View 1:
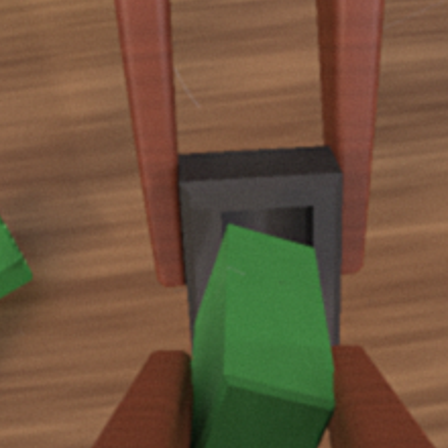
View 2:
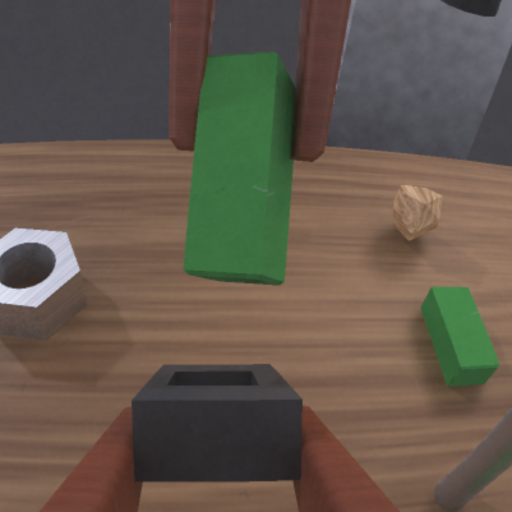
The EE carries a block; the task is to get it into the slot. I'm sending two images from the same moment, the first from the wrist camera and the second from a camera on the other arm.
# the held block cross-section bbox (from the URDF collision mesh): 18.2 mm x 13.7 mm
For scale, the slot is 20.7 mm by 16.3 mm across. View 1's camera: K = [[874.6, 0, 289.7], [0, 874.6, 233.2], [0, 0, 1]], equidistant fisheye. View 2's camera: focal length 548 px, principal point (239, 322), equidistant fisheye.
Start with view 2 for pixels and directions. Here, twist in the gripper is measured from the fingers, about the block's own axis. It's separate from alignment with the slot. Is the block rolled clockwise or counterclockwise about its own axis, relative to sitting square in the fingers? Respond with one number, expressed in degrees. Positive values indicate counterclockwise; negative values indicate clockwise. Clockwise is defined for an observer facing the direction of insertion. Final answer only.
-19.2
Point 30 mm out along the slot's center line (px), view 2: (212, 222)
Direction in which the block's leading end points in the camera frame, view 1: [-0.05, -0.43, 0.90]
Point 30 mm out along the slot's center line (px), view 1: (291, 352)
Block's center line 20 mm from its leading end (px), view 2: (245, 173)
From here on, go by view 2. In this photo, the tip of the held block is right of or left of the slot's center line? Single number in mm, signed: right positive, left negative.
4
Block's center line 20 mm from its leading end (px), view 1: (255, 354)
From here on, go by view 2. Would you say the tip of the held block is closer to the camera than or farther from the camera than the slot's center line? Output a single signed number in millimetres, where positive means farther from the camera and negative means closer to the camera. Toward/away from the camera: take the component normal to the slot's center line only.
-6
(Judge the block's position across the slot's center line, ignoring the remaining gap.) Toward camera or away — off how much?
6 mm toward the camera.
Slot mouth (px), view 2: (213, 377)
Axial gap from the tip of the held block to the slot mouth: 19 mm
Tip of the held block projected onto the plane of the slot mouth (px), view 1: (243, 233)
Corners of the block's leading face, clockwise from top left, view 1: (232, 227), (307, 249), (273, 335), (201, 316)
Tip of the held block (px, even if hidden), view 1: (253, 283)
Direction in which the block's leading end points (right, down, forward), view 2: [-0.08, 1.00, 0.03]
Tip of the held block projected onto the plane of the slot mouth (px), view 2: (237, 381)
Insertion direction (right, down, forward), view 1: [-0.13, -0.43, 0.89]
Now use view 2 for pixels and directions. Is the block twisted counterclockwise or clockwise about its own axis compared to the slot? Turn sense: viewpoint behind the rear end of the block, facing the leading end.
Clockwise
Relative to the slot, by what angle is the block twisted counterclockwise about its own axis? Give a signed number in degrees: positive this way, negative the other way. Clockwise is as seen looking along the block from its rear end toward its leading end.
-19.4
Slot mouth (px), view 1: (268, 261)
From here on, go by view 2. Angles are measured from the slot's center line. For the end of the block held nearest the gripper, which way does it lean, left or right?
right
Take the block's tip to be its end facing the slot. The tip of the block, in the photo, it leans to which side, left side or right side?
left
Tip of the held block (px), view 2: (236, 280)
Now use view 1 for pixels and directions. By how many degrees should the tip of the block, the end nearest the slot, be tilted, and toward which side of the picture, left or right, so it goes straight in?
4.8° to the left
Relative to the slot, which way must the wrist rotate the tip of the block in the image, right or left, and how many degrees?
Left, 4.8 degrees
